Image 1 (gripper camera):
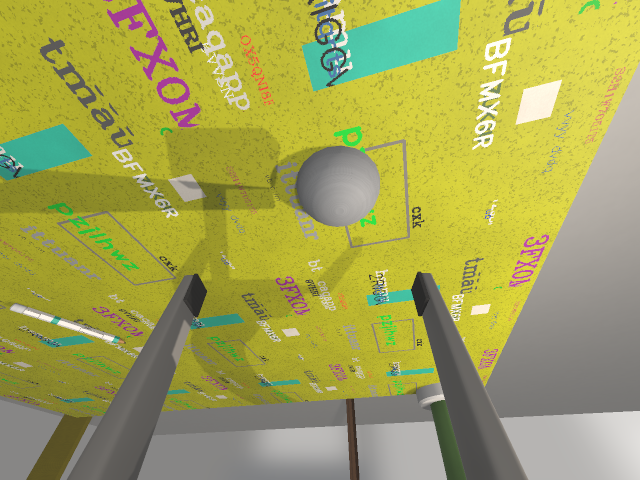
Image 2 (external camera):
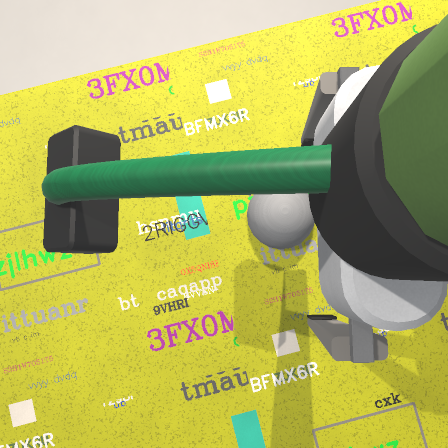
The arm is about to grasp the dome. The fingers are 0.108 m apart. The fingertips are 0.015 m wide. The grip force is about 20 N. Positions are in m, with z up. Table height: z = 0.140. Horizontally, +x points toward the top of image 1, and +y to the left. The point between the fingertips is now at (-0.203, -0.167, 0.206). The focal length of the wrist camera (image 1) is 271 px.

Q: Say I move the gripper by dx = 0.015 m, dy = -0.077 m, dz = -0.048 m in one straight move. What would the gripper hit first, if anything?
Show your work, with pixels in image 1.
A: Path of the gripper's tip: (307, 281) to (439, 202)
Height above the table: 0.066 m to 0.018 m
After 0.077 m, a finger hits the dome at (327, 209).
Answer: The dome
